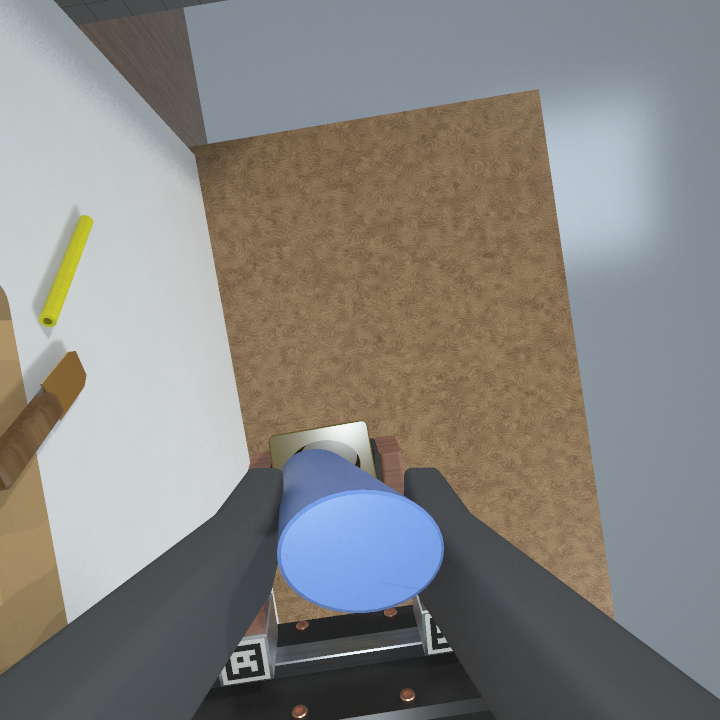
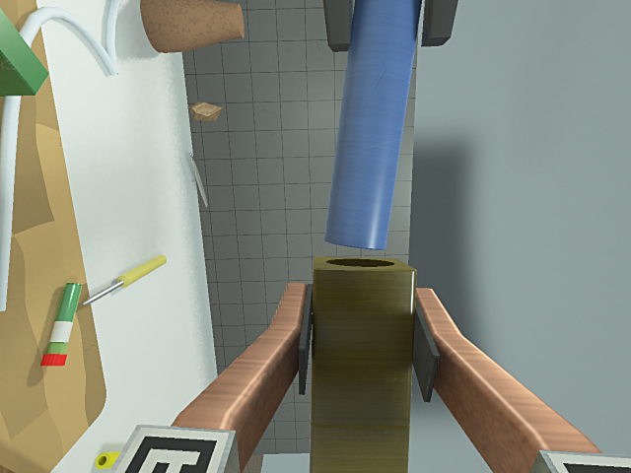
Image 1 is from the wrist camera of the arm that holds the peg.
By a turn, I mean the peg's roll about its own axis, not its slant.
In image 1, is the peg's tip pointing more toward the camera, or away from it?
away
